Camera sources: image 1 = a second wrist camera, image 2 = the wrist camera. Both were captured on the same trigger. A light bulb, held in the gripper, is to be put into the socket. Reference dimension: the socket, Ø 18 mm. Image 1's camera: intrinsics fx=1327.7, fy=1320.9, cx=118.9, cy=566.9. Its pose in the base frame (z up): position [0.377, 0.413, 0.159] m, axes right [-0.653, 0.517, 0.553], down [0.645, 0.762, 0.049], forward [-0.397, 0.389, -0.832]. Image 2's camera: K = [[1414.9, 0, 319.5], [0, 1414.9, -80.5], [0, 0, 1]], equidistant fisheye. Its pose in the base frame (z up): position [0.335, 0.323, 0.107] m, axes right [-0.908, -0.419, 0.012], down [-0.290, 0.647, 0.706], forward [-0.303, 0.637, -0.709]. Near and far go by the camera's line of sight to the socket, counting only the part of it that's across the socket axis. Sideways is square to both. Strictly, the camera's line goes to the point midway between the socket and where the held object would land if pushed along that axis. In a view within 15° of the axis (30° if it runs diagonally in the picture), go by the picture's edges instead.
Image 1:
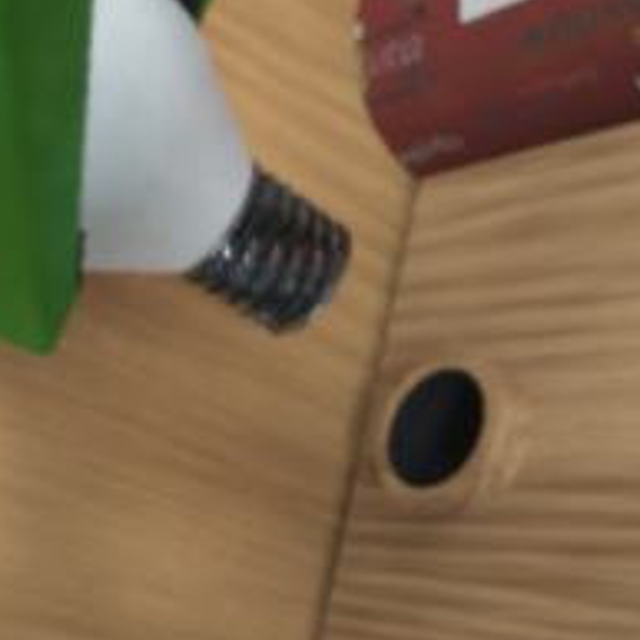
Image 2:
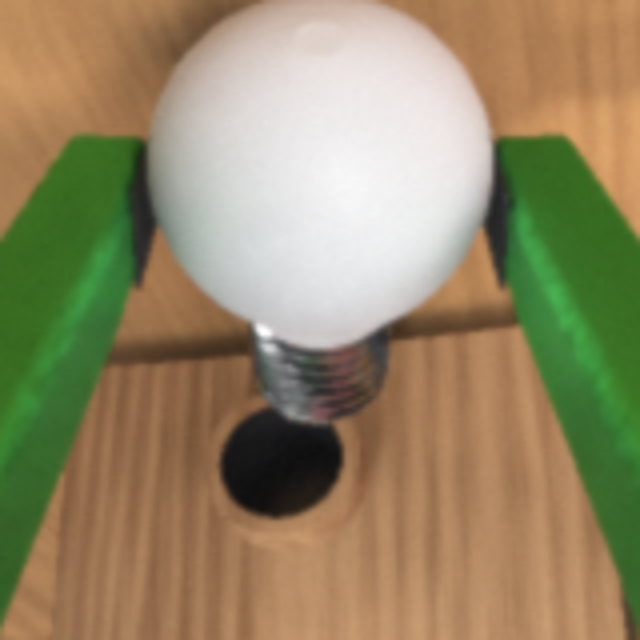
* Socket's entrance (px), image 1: (434, 428)
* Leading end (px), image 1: (309, 283)
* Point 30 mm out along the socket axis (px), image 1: (277, 358)
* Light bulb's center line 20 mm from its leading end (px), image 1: (189, 199)
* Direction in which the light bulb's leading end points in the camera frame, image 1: [0.80, 0.43, 0.42]
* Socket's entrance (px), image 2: (280, 460)
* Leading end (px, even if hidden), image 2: (319, 369)
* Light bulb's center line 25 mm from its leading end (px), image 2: (319, 242)
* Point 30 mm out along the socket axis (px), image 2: (228, 366)
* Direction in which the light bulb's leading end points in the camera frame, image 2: [0.00, 0.79, 0.62]
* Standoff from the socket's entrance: 2.8 cm
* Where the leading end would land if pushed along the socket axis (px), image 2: (358, 456)
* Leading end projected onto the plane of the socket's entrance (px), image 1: (452, 353)
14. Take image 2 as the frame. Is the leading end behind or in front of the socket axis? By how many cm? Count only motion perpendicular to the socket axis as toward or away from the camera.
0.5 cm in front
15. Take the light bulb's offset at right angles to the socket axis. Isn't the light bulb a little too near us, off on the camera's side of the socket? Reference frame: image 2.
Yes
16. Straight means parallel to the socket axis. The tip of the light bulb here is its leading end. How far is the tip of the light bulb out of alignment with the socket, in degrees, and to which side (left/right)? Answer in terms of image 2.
13 degrees, left
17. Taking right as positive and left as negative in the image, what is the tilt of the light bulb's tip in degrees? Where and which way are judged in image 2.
-13°
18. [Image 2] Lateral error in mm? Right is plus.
10 mm
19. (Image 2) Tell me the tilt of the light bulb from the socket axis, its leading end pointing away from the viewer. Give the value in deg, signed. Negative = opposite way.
-2
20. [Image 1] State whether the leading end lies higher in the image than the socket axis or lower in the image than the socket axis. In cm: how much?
1.0 cm higher
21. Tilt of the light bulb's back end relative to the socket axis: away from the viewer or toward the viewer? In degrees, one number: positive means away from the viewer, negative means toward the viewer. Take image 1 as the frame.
11
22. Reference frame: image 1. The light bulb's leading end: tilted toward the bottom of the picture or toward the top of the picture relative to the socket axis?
Down
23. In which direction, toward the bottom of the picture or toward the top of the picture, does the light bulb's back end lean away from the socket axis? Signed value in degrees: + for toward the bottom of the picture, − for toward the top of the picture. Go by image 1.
-8
